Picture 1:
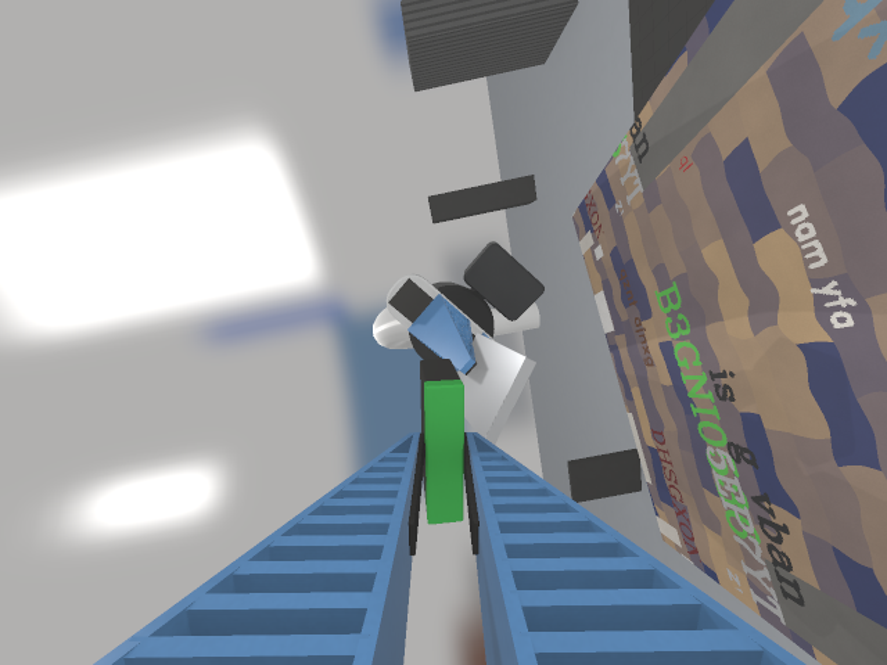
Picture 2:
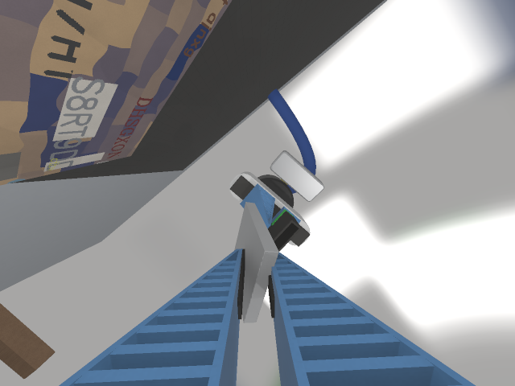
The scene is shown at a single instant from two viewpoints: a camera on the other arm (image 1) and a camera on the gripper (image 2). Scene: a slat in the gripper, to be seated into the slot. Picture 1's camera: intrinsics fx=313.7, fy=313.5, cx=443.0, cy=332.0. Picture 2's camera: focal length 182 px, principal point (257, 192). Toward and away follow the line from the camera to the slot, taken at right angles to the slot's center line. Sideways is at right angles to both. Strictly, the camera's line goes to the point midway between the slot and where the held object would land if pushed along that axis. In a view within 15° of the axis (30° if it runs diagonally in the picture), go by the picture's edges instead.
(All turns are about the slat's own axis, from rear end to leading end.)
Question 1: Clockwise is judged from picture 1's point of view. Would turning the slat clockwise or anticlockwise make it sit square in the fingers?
clockwise

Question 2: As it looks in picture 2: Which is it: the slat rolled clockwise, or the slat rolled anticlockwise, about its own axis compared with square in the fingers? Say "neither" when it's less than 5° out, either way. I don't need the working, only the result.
clockwise

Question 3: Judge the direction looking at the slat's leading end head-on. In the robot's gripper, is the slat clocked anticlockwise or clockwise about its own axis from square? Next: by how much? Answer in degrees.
anticlockwise, 15°
